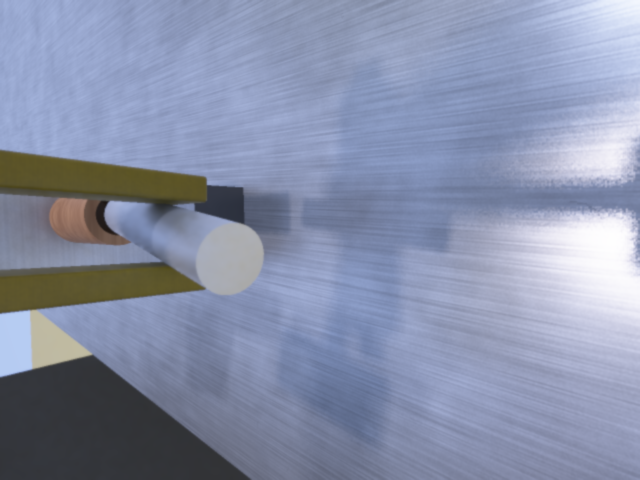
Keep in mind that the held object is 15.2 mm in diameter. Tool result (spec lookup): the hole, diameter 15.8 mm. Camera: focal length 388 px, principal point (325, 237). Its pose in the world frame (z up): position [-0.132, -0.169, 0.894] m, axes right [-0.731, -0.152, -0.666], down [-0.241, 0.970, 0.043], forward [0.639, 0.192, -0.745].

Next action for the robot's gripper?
Swing the held object's rear end 8 deg toward the top of the picture and 8 deg away from the viewer, pivoting on its tip. Shift the held object 0.7 mm away from the viewer. Then slide it straight in.

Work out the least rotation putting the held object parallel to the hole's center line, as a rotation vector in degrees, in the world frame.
[2, -8, 8]

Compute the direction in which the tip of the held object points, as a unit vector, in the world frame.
[0.99, 0.09, -0.13]
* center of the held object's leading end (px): (128, 214)
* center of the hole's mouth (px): (118, 214)
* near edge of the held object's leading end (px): (104, 215)
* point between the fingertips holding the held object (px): (189, 233)
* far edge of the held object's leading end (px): (150, 213)
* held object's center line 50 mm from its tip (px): (177, 235)
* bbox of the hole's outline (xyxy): [95, 194, 139, 235]
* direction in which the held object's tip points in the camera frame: [-0.65, -0.16, 0.75]
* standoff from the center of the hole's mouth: 11.3 mm
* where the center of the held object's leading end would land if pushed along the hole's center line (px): (116, 215)
